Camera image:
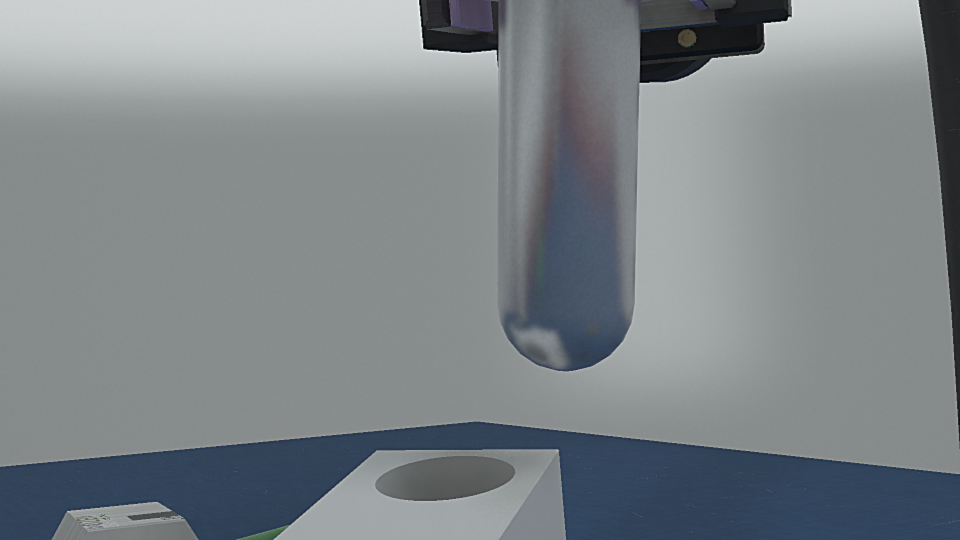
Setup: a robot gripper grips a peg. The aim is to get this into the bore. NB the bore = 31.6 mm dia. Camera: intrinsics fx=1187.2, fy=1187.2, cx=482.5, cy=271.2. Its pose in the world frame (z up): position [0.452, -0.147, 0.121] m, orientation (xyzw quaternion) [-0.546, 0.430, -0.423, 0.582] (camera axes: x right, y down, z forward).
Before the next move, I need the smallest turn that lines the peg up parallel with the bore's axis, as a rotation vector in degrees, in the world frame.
[-5, -1, -1]
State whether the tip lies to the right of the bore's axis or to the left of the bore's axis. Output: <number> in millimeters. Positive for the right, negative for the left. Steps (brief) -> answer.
Tip at [564, 368], bore at [445, 477]
Gap along the axis ≈ 23.1 mm
Pushed straight in, it lands at [572, 470]
Its miss has a component of 127.8 px to the right
Scale that way ≈ 4.49 px/mm
Offset = 127.8 / 4.49 = 28.5 mm
So: 28.5
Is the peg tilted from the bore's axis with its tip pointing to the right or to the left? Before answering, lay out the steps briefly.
Tip at [564, 368]
50 mm back along its center line: [567, 138]
If it were straight, that would be at [546, 139]
The difference has a component of 21.1 px to the right
At about 4.7 px/mm, that's 21.1 / 4.7 = 4.5 mm
Its rear end leans asin(4.5 / 50) = 5° that way, so its tip points to the left
So: Left
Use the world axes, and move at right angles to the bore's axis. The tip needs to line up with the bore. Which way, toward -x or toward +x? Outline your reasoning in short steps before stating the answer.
Move to the right ≈ -28.5 mm, along [0.26, -0.96, 0.05]
Move further from the camera ≈ 2.8 mm, along [0.95, 0.27, 0.17]
x: -28.5 × 0.26 + 2.8 × 0.95 = -4.8 mm
So: -x
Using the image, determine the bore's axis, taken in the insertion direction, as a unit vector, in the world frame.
[0.18, 0.00, -0.98]
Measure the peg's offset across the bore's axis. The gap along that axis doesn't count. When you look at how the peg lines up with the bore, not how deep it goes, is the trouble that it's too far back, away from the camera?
No
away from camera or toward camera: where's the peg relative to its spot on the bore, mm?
toward camera, 2.8 mm
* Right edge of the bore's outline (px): [515, 471]
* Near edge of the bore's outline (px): [443, 500]
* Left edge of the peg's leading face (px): [551, 368]
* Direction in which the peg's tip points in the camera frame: [0.00, 0.99, 0.14]
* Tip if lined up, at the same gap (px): [435, 376]
